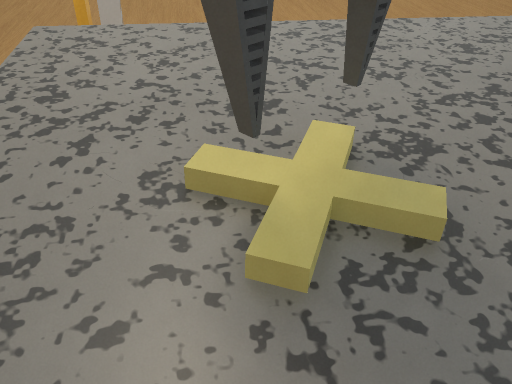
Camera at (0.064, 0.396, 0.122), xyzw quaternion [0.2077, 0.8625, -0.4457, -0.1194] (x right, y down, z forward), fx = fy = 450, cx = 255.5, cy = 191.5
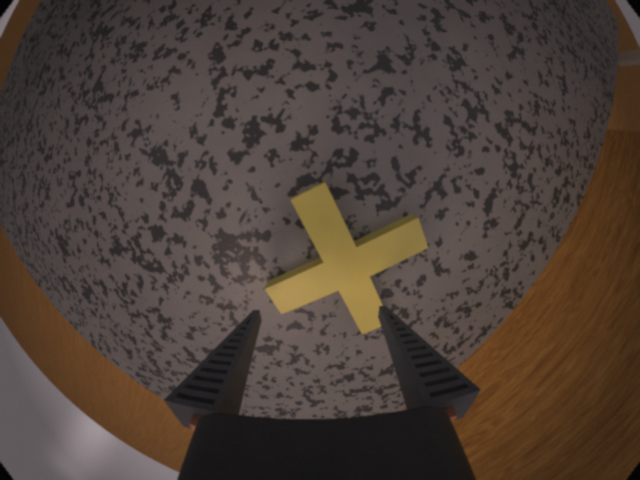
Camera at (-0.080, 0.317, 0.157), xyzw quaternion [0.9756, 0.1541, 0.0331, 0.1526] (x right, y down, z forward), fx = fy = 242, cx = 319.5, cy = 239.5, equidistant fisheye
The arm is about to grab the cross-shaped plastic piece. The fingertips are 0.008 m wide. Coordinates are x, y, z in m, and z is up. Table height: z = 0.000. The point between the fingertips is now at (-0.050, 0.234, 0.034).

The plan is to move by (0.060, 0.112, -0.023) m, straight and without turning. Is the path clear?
Yes.

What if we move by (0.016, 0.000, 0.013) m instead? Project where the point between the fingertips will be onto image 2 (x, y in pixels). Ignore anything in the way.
(345, 334)

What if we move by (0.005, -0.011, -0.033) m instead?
(320, 302)
